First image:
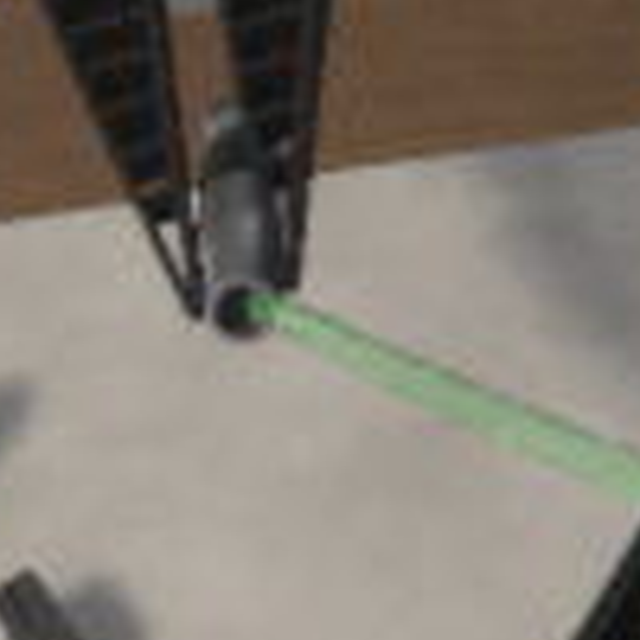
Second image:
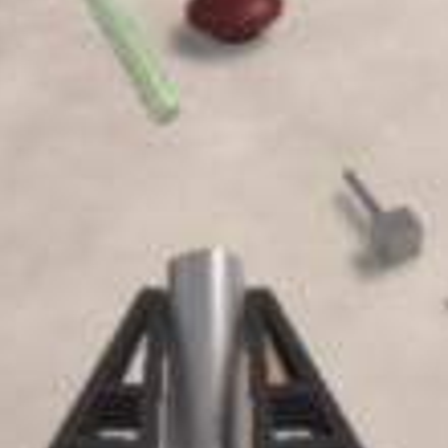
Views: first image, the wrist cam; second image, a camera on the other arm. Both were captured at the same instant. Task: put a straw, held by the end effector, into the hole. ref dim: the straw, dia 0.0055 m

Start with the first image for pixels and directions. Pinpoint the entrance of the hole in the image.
[242, 311]
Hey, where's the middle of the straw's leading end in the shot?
[262, 304]
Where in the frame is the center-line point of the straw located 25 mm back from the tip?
[332, 338]
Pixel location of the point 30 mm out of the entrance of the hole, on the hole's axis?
[242, 383]
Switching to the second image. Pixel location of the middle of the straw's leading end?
[167, 115]
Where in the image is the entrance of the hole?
[205, 266]
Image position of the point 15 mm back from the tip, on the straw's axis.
[132, 55]
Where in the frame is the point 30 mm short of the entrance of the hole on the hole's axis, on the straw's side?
[205, 124]
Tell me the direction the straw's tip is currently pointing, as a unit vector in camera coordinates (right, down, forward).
[0.45, 0.73, -0.52]
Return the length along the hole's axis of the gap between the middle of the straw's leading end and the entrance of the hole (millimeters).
24.7
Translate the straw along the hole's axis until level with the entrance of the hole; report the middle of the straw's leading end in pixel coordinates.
[164, 237]
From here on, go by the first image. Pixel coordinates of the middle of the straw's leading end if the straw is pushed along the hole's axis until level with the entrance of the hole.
[260, 250]
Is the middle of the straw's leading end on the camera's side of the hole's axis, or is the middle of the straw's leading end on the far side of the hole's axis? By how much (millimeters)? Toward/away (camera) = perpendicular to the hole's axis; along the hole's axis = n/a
11.8 mm to the camera's side
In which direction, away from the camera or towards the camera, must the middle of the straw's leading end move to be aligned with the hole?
Away
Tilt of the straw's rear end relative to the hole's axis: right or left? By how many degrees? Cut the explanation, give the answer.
25° right
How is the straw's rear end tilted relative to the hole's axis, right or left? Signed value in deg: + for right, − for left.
+25
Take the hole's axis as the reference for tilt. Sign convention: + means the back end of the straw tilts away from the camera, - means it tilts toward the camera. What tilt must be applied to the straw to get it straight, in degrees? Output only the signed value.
+10
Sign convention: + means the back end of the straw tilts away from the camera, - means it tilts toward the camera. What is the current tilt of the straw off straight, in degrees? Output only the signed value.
-10
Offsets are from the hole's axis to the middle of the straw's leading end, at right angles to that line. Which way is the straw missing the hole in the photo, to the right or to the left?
It's missing it to the right.
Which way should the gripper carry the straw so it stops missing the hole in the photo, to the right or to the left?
It should carry it to the left.
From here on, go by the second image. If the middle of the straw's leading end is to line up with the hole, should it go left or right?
Right
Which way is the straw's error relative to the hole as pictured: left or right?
Left
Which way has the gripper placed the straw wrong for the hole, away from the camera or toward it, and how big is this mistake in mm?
Toward the camera, 10.0 mm.
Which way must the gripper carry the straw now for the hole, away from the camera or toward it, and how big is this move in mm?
Away from the camera, 10.0 mm.
